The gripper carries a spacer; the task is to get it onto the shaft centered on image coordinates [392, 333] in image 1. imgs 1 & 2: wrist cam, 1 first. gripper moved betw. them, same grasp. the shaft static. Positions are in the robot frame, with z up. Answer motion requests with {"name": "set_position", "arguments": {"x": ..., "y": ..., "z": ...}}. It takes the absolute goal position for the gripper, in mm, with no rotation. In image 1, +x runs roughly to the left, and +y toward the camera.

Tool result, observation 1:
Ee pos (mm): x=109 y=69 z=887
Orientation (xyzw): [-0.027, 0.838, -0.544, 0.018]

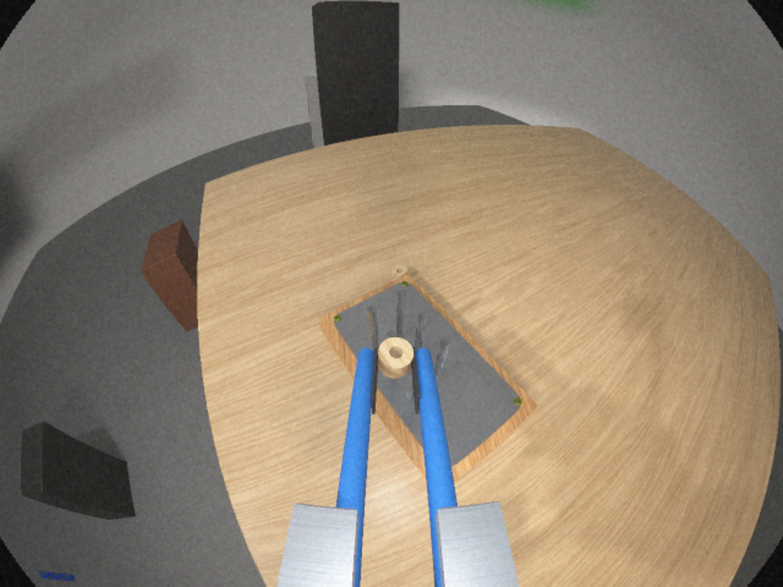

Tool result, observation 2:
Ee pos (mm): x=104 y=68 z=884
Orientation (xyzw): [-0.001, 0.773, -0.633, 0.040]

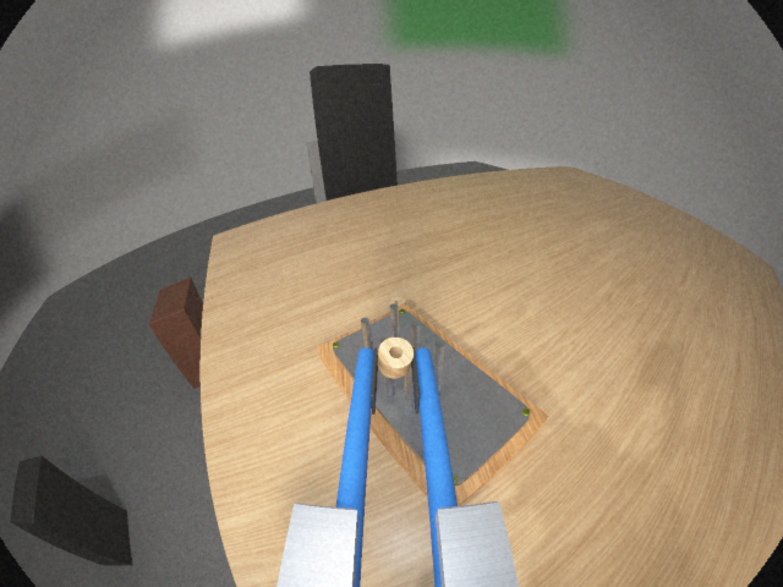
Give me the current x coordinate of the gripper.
104
